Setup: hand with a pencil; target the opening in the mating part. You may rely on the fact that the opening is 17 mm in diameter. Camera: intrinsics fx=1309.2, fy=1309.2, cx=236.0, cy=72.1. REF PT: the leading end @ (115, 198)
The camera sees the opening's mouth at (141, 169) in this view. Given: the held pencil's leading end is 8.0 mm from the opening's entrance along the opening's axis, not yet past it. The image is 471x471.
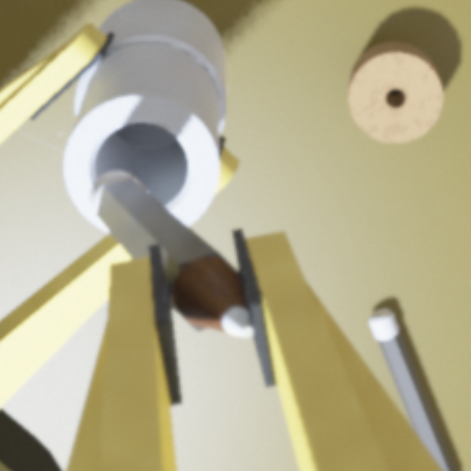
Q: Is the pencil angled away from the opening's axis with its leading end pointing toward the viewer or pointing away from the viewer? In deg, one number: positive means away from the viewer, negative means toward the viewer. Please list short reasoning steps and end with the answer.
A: Leading end at (115, 198)
50 mm back along its center line: (167, 250)
If it were straight, that would be at (88, 341)
The difference has a component of 92.2 px toward the viewer
At about 6.63 px/mm, that's 92.2 / 6.63 = 13.9 mm
Its tail end leans asin(13.9 / 50) = 16° that way, so its leading end points away from the viewer
So: 16
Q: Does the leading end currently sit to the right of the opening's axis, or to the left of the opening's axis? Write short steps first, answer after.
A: Leading end at (115, 198), opening at (141, 169)
Gap along the axis ≈ 8.0 mm
Pushed straight in, it lands at (118, 180)
Its miss has a component of 20.6 px to the left
Scale that way ≈ 5.61 px/mm
Offset = 20.6 / 5.61 = 3.7 mm
So: Left
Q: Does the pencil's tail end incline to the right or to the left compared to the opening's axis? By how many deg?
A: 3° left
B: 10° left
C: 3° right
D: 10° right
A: D
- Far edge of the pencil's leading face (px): (112, 220)
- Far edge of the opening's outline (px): (134, 212)
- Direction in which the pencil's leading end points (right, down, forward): [-0.23, -0.05, 0.97]
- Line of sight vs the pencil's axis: 12°
